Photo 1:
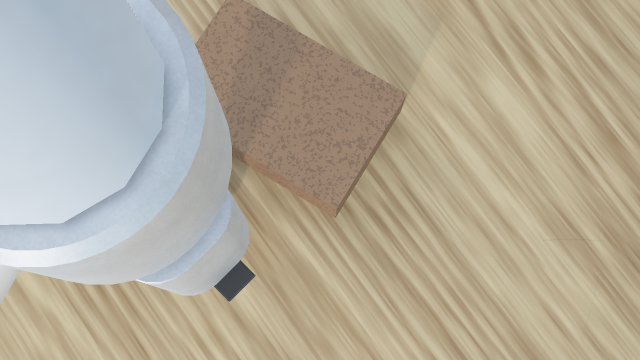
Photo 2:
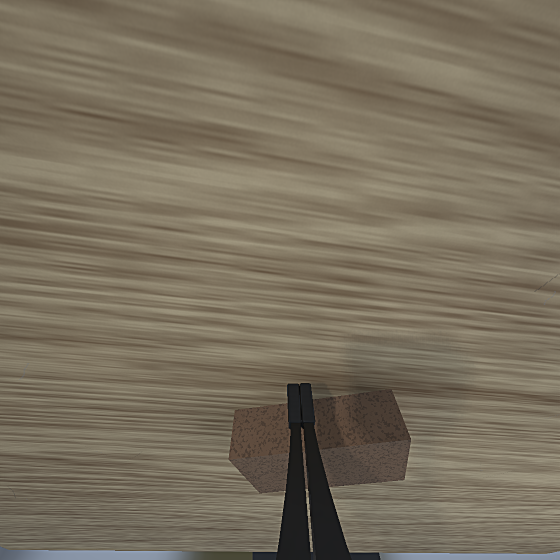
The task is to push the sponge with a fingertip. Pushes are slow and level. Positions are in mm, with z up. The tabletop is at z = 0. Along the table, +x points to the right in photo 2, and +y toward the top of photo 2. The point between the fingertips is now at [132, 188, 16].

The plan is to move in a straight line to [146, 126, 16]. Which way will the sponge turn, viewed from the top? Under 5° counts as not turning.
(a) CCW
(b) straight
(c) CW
b

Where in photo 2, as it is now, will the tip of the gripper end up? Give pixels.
[316, 441]

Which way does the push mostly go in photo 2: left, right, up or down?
down

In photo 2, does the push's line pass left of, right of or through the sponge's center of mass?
Through it

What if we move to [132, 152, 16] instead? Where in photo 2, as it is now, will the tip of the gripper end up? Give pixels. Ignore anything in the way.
[294, 421]

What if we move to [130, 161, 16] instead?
[292, 414]

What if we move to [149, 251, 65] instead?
[426, 442]

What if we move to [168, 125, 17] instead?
[351, 442]
